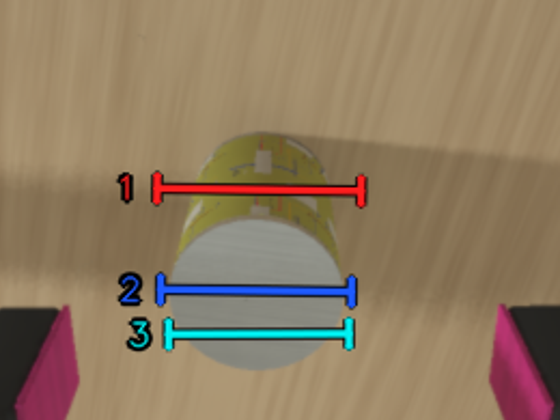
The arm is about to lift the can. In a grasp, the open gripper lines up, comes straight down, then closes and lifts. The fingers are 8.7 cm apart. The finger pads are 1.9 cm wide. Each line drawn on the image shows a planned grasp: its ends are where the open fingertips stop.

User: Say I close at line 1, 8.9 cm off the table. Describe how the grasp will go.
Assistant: It slips out as the fingers close.
